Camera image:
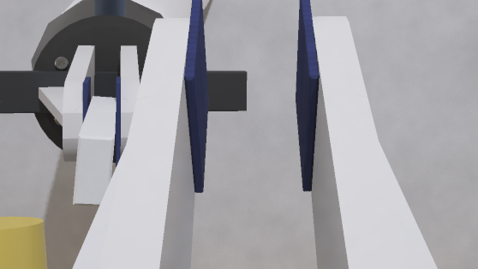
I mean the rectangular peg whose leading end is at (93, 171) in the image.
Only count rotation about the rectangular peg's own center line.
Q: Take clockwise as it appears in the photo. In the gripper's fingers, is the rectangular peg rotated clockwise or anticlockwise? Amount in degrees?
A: Clockwise, 5 deg
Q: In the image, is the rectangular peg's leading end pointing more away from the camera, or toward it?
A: Toward
